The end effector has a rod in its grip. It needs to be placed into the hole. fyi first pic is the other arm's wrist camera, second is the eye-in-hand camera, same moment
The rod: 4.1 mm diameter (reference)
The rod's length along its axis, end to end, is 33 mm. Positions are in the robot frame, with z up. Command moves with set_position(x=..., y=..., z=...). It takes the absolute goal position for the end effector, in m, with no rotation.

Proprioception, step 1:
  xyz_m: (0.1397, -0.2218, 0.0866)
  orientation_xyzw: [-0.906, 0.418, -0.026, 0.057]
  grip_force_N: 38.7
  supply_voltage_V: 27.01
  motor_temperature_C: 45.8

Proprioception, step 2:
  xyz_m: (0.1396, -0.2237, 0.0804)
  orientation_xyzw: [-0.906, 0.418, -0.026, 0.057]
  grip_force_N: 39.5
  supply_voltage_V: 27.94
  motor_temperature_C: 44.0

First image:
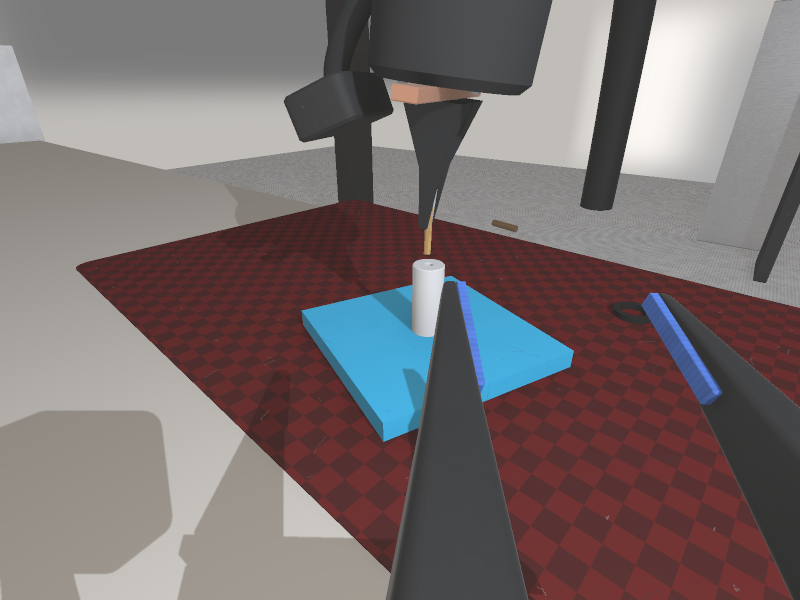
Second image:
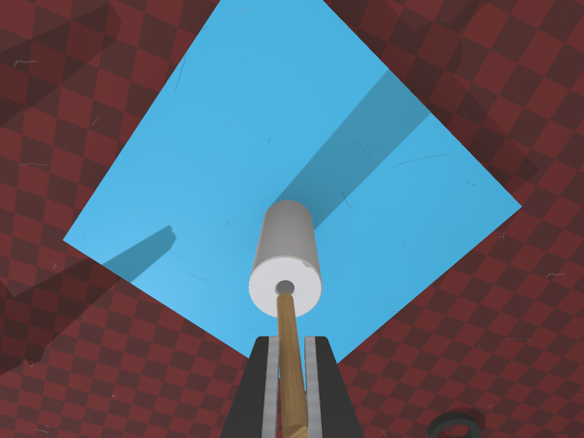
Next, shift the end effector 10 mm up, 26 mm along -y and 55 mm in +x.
set_position(x=0.1946, y=-0.2497, z=0.0904)
